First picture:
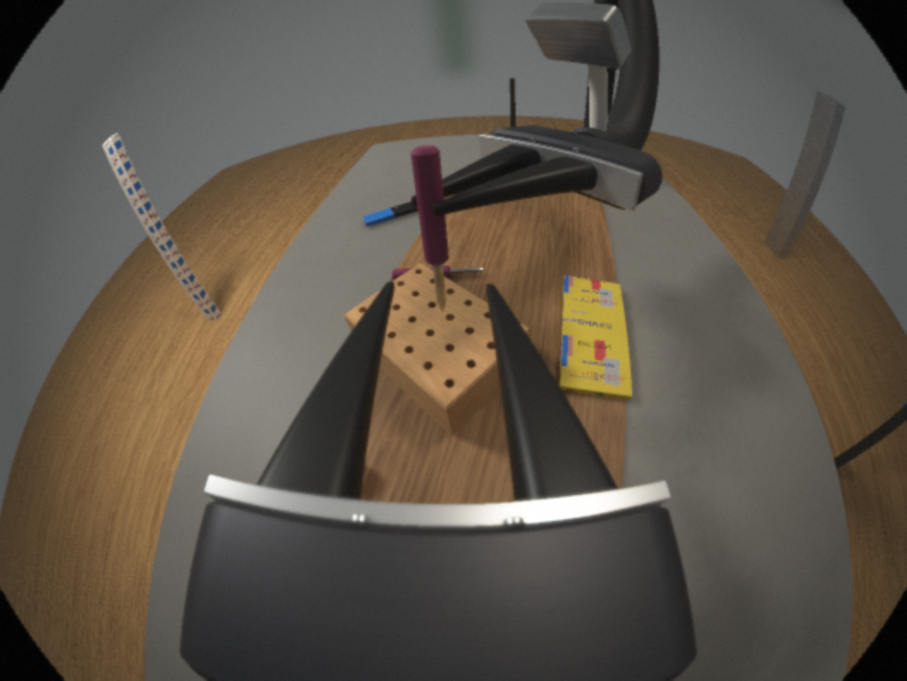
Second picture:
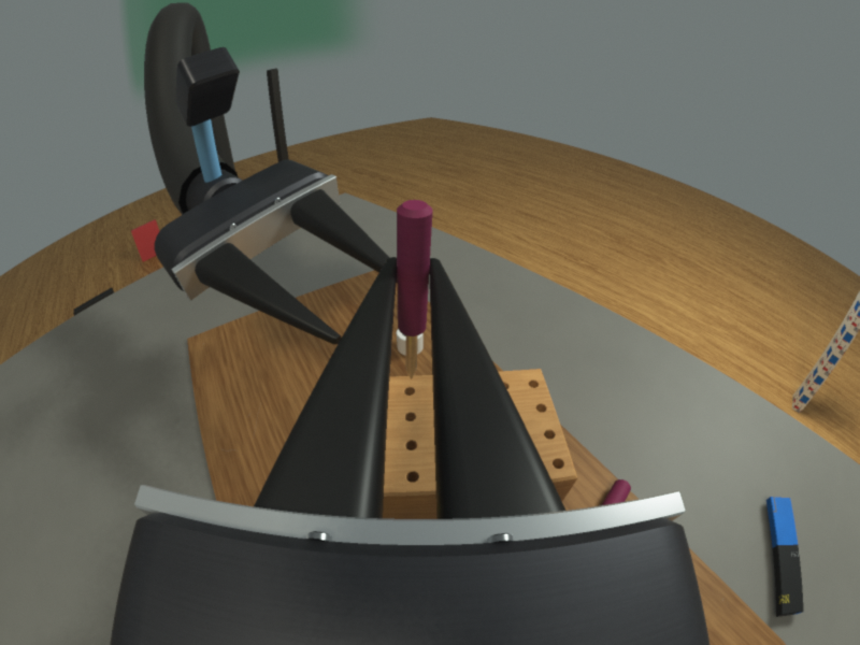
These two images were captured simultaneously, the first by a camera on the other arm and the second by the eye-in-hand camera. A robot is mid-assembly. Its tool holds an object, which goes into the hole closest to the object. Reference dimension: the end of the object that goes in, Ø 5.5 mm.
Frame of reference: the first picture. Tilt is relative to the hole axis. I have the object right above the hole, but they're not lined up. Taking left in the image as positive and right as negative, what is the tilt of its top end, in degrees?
-2°
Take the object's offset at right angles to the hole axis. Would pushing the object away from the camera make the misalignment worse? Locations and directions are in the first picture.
Yes
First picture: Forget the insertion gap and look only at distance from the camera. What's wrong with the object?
Too far from the camera.
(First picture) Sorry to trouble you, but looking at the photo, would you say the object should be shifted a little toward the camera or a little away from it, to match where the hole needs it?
toward
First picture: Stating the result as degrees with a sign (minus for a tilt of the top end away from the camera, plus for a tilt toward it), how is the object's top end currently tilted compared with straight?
-4°
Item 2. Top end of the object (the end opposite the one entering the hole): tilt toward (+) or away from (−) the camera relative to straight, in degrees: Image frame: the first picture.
-4°
